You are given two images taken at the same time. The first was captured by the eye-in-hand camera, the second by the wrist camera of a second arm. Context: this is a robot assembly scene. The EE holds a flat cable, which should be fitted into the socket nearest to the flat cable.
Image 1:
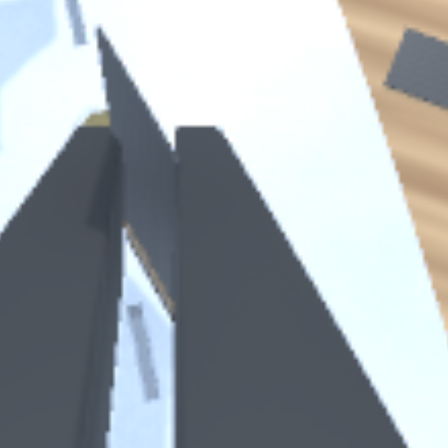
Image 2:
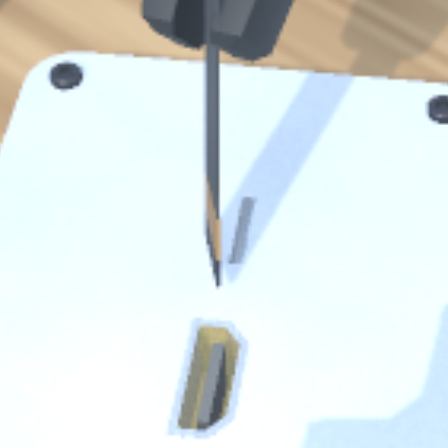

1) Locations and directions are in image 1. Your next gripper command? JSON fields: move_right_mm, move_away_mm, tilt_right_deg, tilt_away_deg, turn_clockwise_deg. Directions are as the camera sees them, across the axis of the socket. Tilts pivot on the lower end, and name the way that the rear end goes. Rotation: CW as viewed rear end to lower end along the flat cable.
{"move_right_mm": -1.9, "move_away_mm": -7.3, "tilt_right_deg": 0, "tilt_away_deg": 10, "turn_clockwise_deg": 17}
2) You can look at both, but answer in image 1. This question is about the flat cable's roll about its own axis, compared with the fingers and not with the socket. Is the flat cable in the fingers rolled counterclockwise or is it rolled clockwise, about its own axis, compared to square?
counterclockwise
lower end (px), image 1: (151, 279)
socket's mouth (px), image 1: (143, 350)
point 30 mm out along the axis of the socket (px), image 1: (124, 238)
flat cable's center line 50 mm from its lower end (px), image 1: (139, 125)
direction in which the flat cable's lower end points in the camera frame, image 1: [0.08, 0.23, 0.97]
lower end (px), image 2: (212, 259)
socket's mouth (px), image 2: (241, 228)
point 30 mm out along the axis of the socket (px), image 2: (234, 46)
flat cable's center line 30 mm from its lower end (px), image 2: (211, 46)
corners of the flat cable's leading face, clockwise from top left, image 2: (205, 234), (209, 233), (220, 286), (216, 287)
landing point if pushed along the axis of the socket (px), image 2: (213, 270)
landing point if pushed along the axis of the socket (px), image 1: (152, 286)
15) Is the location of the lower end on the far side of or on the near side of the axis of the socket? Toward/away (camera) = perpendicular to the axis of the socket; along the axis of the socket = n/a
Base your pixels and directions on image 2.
near side
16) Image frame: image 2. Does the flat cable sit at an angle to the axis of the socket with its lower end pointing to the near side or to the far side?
near side
